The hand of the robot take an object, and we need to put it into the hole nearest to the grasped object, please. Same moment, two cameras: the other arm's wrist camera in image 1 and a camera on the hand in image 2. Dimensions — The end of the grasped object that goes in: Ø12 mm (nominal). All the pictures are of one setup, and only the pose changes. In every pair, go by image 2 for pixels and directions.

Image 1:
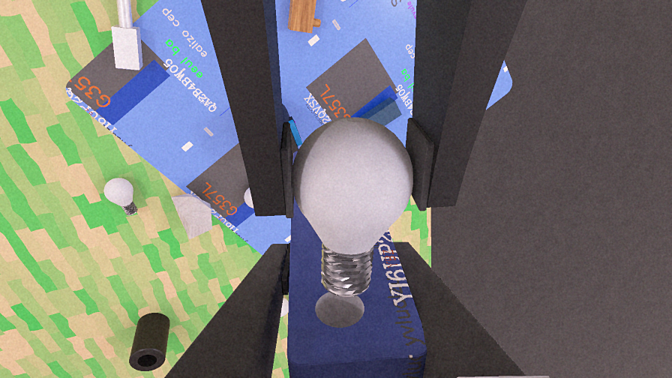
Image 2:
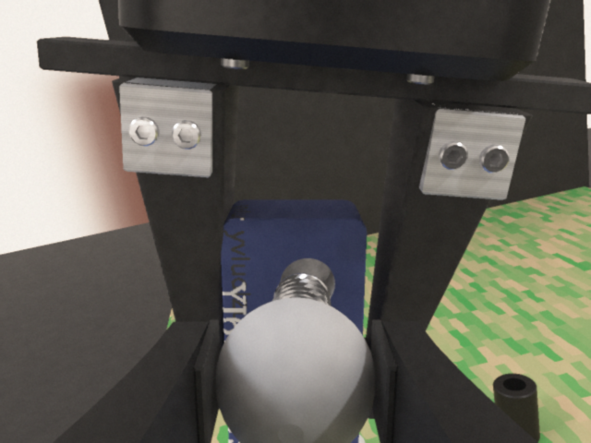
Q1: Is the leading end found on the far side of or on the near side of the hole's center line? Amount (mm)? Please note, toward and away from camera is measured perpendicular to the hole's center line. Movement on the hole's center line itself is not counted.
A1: near side, 1.1 mm

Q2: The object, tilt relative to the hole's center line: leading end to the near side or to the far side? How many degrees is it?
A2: near side, 4 degrees

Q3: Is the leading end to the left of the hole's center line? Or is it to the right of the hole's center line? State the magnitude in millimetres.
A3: left, 1.3 mm

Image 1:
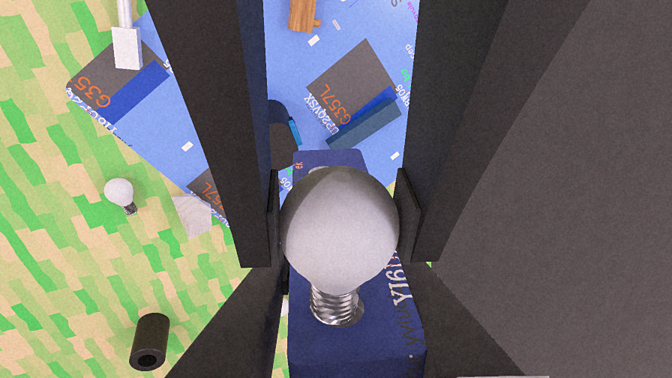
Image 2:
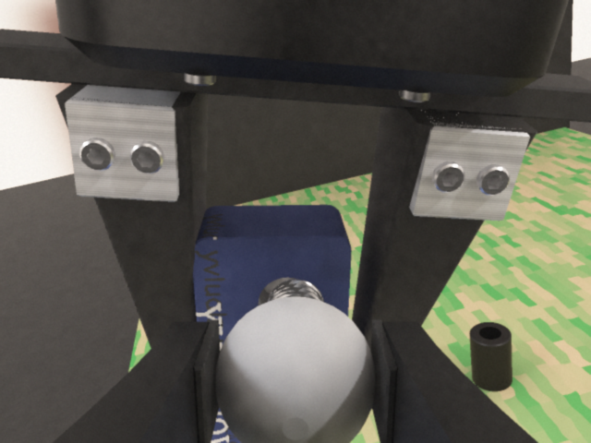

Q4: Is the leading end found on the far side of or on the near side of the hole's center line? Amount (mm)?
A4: near side, 0.5 mm

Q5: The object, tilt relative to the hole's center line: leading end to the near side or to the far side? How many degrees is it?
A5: far side, 7 degrees

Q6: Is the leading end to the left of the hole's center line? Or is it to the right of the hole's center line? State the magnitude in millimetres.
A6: right, 1.6 mm
